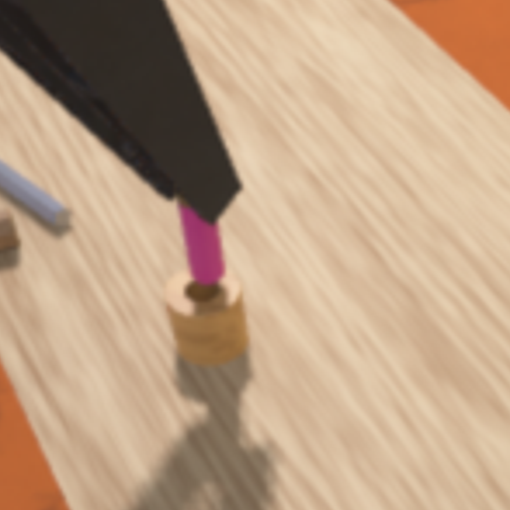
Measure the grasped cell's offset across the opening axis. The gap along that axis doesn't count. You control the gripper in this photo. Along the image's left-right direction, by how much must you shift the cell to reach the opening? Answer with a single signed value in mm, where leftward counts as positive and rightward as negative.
+2.6 mm
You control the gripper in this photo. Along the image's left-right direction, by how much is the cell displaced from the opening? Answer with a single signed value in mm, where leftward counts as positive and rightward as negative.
-2.6 mm
